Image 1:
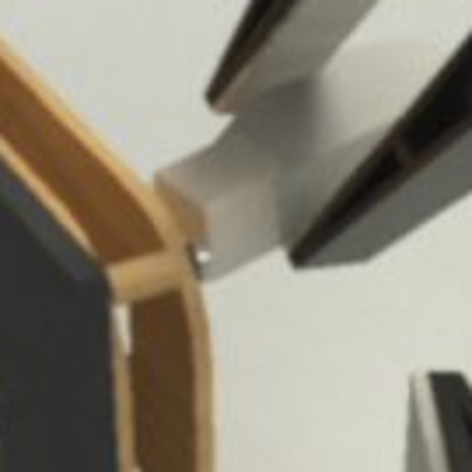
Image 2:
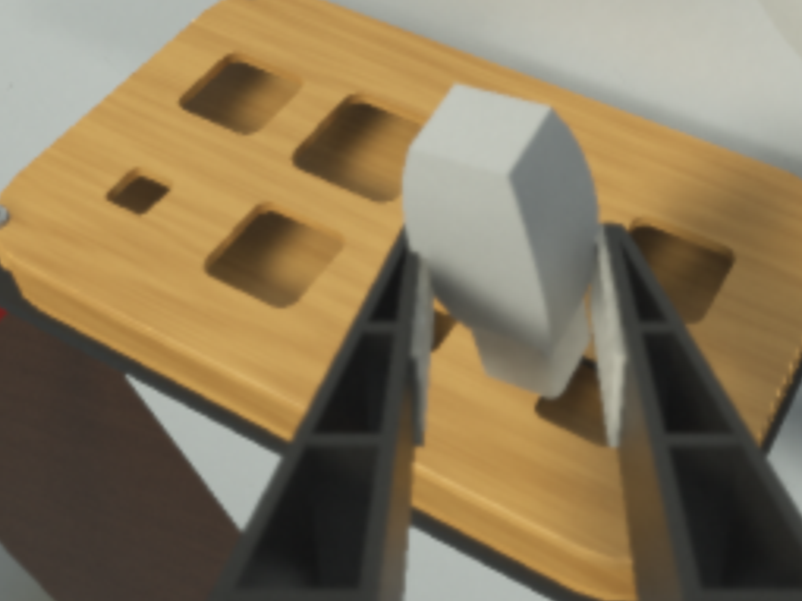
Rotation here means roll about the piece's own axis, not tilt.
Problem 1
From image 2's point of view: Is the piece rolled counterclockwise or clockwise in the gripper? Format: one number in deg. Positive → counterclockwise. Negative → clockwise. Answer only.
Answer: -28
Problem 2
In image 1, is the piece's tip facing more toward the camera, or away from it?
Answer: Toward
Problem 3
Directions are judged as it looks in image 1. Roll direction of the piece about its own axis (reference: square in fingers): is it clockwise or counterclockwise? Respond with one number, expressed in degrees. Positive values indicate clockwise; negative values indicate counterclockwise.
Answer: -28
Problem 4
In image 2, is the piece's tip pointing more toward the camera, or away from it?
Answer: Away
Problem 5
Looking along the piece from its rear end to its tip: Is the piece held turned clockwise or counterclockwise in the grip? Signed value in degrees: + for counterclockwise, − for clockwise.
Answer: -28
